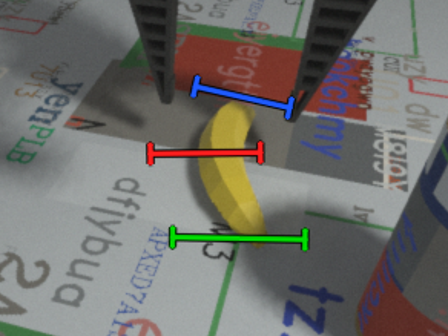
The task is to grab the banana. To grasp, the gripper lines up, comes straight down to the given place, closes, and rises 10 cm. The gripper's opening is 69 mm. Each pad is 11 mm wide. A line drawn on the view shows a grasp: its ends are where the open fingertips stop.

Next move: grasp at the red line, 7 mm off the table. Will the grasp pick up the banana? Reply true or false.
true
